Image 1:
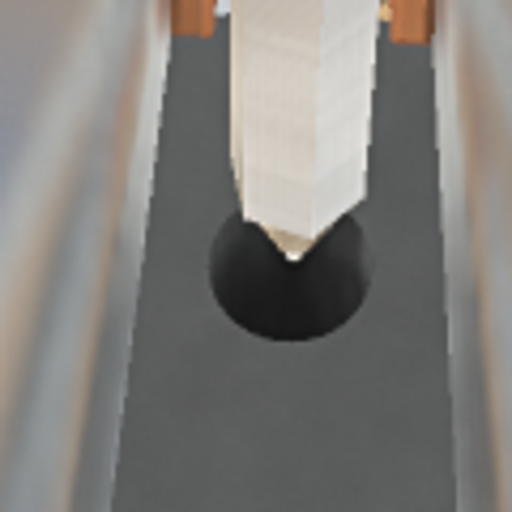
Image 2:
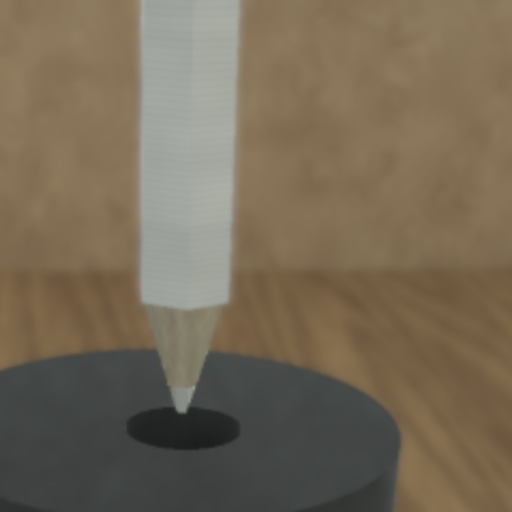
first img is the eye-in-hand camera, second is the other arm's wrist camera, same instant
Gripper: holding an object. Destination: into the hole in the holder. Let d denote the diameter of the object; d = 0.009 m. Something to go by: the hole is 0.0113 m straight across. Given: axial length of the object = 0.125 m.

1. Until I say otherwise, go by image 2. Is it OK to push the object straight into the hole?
Yes. It's lined up and straight, so slide it straight in.
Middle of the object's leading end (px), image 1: [294, 255]
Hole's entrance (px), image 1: [290, 265]
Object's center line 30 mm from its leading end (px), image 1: [302, 23]
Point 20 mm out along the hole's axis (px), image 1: [295, 120]
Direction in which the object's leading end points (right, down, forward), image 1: [-0.05, 0.61, 0.79]
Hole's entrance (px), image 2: [183, 427]
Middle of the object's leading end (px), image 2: [181, 411]
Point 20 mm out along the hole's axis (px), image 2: [187, 214]
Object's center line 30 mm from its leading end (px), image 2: [188, 73]
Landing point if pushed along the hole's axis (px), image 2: [181, 427]
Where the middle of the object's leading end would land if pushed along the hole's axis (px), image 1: [293, 266]
